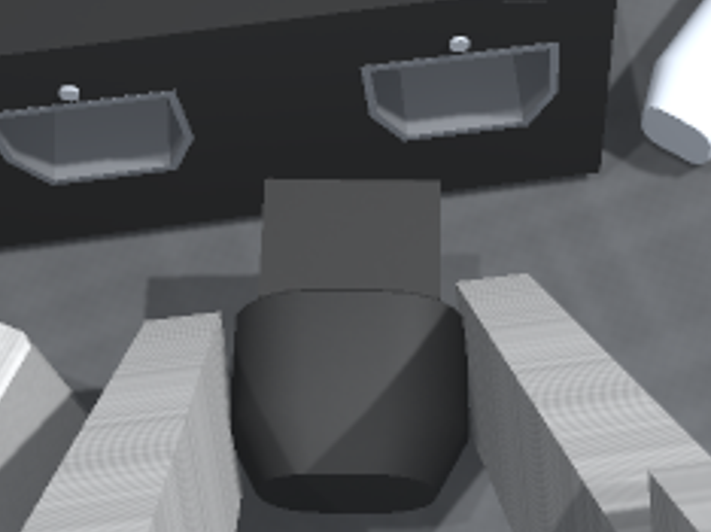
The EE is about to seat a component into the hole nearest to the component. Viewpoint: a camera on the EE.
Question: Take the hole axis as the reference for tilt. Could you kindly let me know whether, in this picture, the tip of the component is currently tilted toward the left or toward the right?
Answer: The tip is tilted toward the right.

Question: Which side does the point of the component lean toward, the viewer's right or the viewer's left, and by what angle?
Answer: The viewer's right, 7°

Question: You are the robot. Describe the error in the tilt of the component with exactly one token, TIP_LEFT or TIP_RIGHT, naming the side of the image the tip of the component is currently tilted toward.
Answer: TIP_RIGHT

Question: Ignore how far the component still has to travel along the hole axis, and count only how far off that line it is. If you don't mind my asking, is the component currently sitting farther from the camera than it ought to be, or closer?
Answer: farther

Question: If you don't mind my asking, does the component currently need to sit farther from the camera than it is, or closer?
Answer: closer

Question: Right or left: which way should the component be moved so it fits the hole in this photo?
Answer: right

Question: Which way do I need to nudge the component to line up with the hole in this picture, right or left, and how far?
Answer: Right, 13 mm

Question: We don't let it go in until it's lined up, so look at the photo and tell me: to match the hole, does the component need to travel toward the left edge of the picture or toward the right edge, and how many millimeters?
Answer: Toward the right edge, 13 mm

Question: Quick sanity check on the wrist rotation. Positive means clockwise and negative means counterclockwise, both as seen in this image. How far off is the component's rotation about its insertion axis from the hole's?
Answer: 4°
